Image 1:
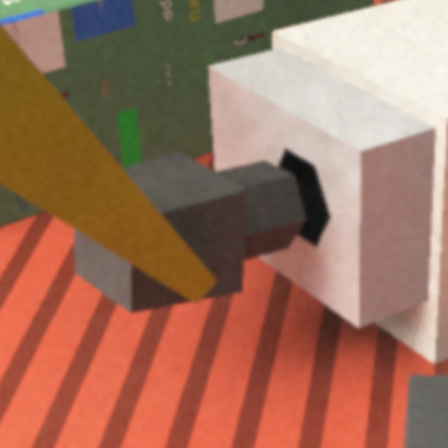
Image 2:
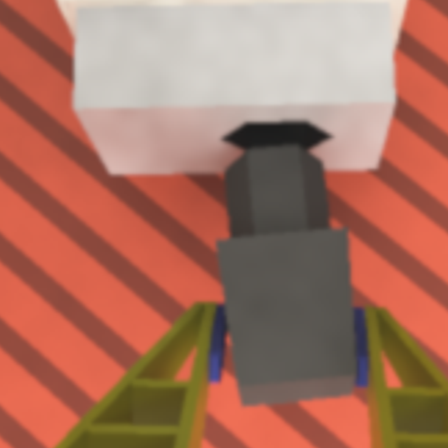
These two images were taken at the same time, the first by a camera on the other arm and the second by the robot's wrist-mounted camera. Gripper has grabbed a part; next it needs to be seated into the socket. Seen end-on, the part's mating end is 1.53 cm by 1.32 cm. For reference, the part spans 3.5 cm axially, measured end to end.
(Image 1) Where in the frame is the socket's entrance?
(300, 198)
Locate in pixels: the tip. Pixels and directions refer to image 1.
(279, 204)
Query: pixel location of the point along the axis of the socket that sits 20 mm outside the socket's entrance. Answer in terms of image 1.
(200, 230)
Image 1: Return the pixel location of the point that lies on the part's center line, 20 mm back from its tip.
(182, 228)
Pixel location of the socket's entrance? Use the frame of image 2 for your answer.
(277, 137)
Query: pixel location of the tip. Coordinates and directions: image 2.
(273, 163)
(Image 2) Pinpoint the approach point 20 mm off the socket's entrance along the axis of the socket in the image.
(279, 265)
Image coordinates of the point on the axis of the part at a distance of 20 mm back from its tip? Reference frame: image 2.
(286, 289)
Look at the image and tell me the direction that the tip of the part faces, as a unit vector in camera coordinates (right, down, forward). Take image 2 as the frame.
[-0.10, -0.93, 0.35]
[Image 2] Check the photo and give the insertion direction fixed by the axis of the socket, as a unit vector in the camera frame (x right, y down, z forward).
[-0.02, -0.97, 0.25]
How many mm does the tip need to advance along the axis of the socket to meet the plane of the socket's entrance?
4 mm
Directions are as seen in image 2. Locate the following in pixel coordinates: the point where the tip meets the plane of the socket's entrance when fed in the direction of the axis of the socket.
(272, 138)
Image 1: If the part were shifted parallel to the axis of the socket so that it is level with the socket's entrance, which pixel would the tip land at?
(298, 197)
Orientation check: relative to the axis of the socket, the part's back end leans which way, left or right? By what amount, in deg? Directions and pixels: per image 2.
4° right
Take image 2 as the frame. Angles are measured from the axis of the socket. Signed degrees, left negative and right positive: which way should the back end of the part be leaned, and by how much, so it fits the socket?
-4°
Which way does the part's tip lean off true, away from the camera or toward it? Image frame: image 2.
Away
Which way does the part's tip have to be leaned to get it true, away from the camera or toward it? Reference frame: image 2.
Toward
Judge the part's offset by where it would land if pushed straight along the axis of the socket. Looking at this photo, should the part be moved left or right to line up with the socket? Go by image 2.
It should be moved right.
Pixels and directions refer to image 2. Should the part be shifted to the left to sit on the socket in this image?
No
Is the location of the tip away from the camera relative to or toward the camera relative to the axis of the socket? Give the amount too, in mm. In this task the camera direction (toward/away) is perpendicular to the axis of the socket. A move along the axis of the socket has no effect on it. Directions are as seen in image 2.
0 mm
